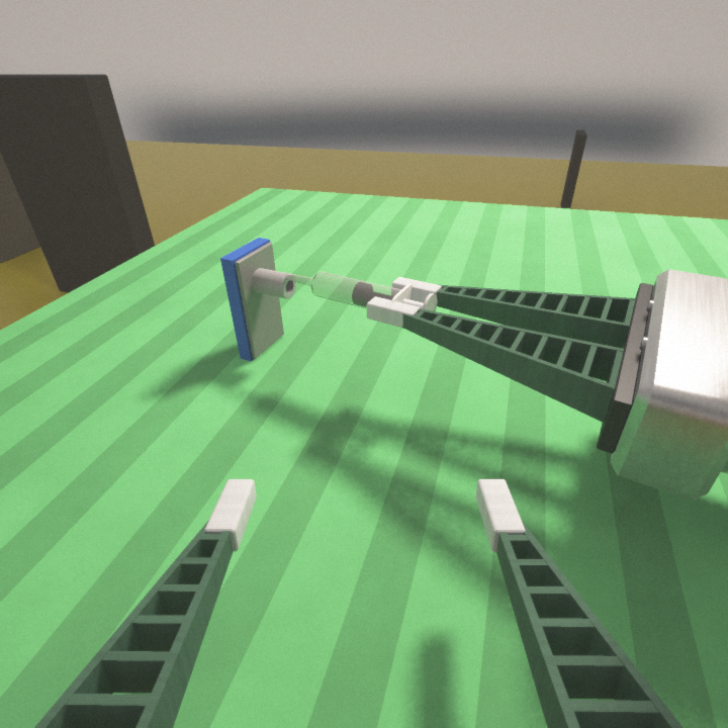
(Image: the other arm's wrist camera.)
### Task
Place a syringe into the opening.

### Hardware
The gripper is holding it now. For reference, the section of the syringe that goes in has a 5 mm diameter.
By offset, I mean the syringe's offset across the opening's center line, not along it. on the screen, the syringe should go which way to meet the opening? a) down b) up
a

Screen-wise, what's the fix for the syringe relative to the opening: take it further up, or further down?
Take it further down on the screen.

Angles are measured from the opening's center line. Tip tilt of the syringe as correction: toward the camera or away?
As correction, the tip should be tilted 5° toward the camera.

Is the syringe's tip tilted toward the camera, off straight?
No.

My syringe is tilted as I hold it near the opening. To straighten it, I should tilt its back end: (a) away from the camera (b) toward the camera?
a

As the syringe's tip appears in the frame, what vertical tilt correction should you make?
Tip tilted down

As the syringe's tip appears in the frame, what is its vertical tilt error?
Tip tilted up

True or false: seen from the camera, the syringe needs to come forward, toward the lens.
False
